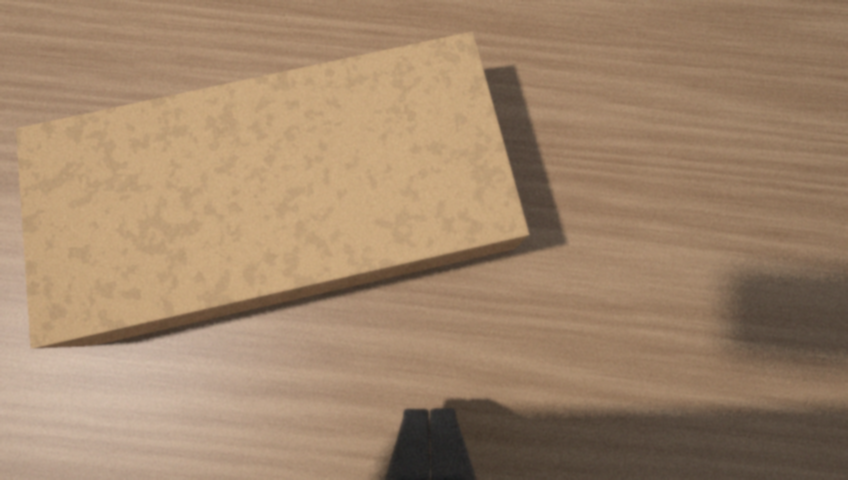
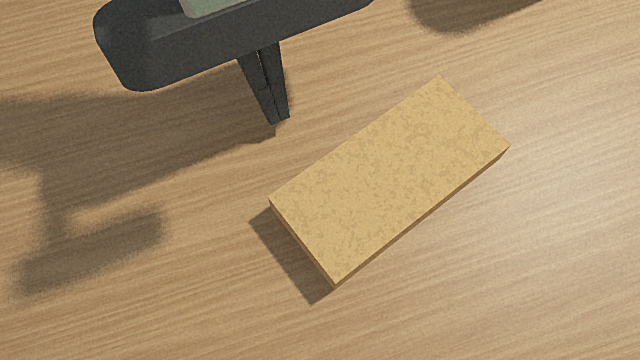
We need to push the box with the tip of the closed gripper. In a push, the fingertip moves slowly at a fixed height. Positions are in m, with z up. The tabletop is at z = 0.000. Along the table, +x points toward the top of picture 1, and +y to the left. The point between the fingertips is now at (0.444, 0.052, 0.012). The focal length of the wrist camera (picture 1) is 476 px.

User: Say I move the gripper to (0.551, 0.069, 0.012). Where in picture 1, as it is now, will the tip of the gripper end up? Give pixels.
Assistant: (376, 70)

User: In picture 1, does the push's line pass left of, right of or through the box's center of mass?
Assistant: Right of it

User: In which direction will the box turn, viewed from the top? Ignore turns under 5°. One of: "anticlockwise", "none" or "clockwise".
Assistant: anticlockwise
